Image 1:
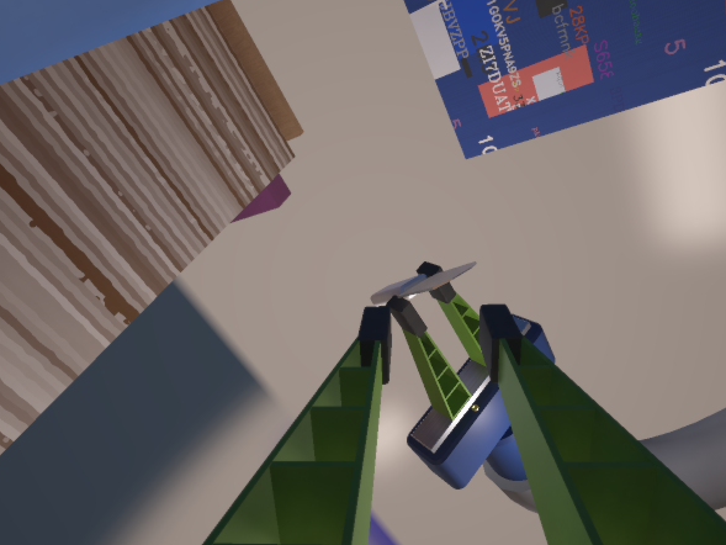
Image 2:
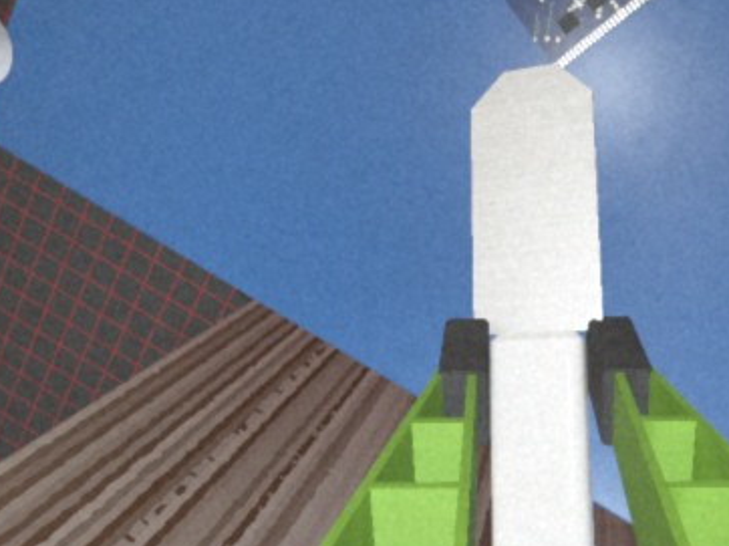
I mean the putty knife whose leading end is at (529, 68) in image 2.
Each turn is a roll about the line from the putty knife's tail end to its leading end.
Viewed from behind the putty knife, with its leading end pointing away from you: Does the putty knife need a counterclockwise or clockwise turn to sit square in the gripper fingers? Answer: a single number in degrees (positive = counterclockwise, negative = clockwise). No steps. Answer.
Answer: -16.8
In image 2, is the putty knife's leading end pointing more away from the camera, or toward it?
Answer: away
